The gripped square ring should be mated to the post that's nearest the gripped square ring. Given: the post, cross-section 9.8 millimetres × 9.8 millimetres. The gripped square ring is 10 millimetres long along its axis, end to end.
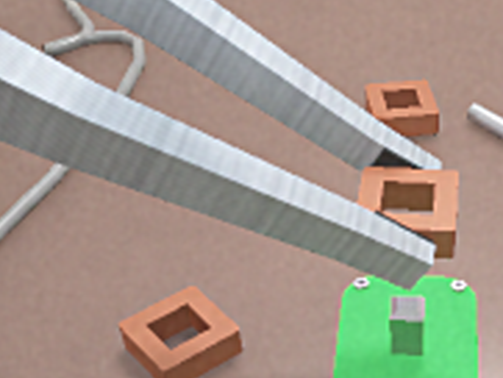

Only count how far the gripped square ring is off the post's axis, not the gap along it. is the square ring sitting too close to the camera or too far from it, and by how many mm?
too far from the camera, 2 mm

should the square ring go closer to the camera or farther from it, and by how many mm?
closer to the camera, 2 mm
